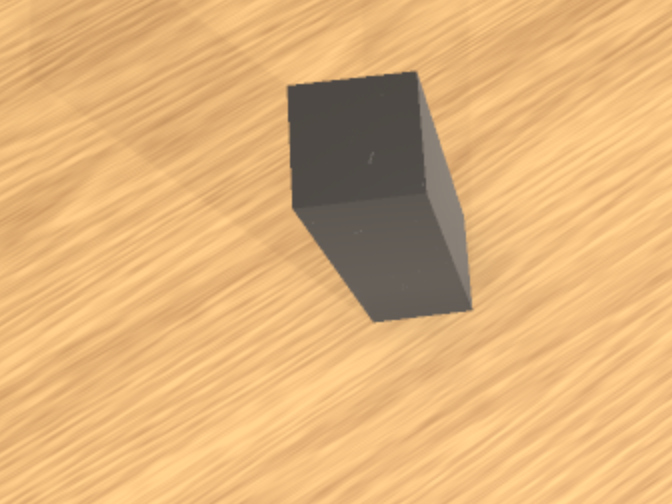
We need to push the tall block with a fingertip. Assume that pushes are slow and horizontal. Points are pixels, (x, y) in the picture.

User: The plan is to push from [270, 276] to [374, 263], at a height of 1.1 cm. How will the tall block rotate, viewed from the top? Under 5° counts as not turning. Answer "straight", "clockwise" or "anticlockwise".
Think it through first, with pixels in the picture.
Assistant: In the picture, it goes mostly right.
The center of mass is at [392, 213]. Projected to the push's height, it's at [415, 259].
The push's line passes through the center of mass.
Pushing right, through the center of mass, slides it with almost no turn.
Answer: straight
